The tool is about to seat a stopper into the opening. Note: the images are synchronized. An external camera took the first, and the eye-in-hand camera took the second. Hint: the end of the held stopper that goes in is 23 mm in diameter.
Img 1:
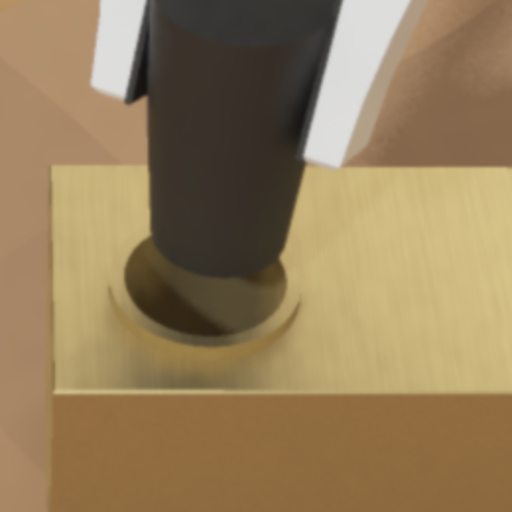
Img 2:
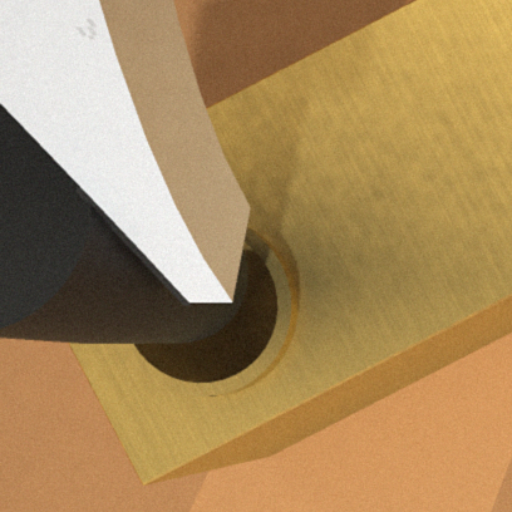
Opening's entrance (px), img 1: [205, 278]
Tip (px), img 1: [218, 231]
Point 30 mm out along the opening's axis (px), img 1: [220, 116]
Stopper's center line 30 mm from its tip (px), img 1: [237, 61]
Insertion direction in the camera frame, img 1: [-0.04, 0.69, 0.73]
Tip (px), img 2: [180, 275]
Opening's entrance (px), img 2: [200, 305]
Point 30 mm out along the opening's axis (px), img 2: [76, 282]
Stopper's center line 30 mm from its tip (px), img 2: [42, 231]
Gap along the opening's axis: 6 mm
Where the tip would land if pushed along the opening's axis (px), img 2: [199, 280]
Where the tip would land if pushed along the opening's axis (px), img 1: [215, 261]

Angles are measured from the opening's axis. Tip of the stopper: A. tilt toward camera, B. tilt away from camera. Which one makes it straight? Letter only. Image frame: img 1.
B

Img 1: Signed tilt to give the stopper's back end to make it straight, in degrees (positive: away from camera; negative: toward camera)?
-2°

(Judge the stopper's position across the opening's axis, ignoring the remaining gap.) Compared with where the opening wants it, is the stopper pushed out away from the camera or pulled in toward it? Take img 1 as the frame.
Pushed out
